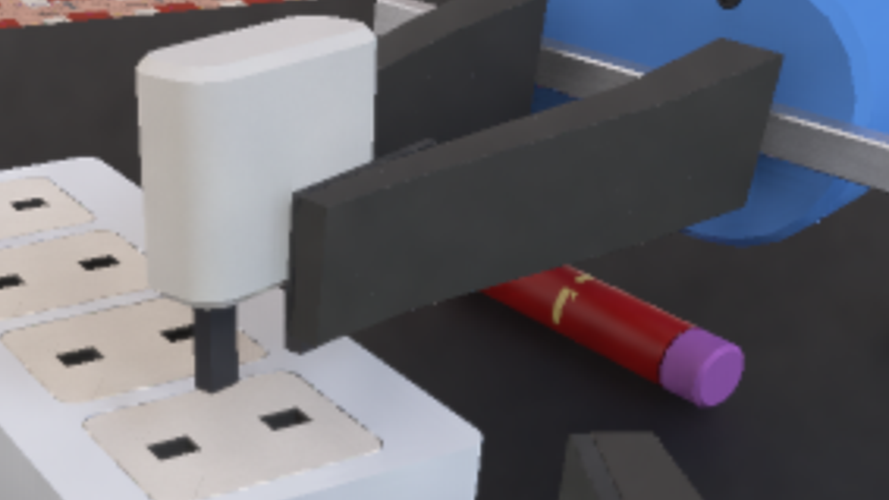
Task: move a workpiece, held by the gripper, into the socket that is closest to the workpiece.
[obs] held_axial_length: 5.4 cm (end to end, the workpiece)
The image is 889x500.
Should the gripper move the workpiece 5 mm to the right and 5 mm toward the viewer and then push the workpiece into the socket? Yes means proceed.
No. That move goes the wrong way. Tilt the workpiece's tail end 3 deg toward the viewer, pivoting on its bottom. Turn it 17 deg clockwise, as seen from its tail end. Shift the workpiece 5 mm to the left and 5 mm toward the viewer. Then guide it straight in.
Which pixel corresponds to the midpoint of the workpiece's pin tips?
[261, 367]
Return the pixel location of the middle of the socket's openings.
[230, 433]
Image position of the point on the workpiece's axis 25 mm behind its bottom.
[260, 224]
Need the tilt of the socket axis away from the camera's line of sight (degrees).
61
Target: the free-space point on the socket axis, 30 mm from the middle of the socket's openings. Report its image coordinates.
[231, 268]
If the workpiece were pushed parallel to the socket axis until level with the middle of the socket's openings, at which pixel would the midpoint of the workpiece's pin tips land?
[260, 419]
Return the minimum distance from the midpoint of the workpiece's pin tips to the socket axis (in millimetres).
7
